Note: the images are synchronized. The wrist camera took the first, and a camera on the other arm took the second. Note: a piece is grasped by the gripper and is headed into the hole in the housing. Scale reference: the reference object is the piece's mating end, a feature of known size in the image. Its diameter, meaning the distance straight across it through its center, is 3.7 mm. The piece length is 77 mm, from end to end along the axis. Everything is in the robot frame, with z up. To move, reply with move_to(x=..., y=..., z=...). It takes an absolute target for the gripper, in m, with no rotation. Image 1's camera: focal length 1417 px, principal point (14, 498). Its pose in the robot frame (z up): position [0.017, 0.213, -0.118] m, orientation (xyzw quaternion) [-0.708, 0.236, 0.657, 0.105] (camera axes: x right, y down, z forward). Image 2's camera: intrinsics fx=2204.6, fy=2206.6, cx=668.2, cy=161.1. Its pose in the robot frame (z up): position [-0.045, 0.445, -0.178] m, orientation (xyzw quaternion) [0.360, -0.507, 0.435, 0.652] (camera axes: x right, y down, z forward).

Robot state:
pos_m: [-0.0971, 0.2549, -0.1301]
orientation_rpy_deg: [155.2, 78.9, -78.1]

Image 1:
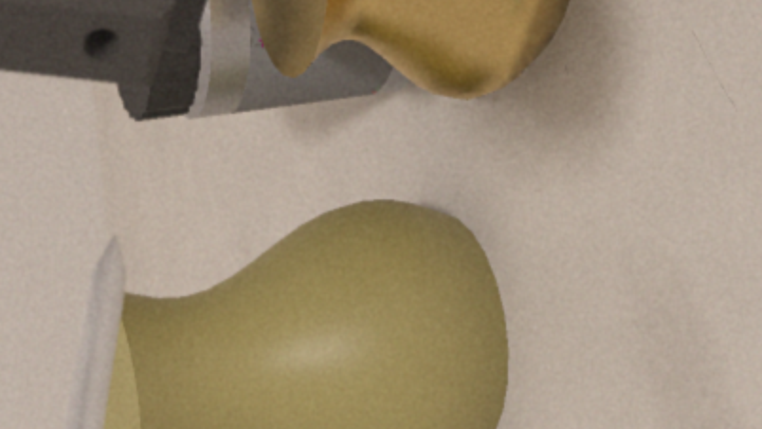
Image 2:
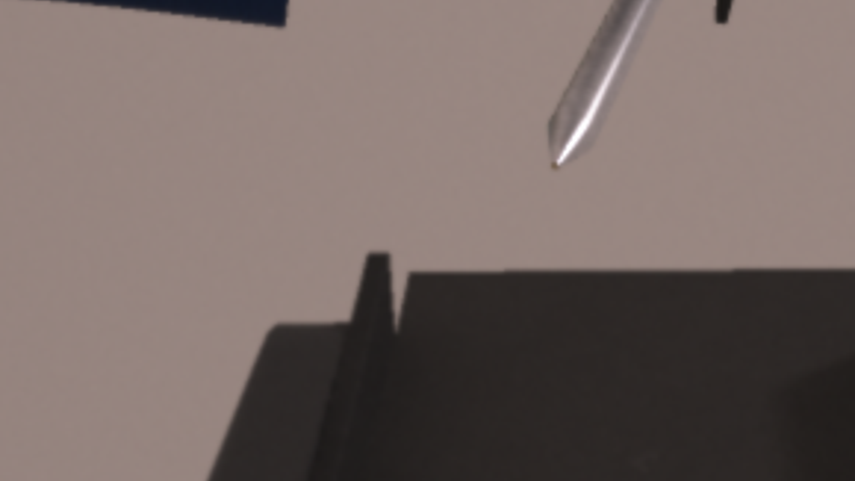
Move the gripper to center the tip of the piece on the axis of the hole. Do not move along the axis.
move_to(x=-0.0949, y=0.2552, z=-0.1297)
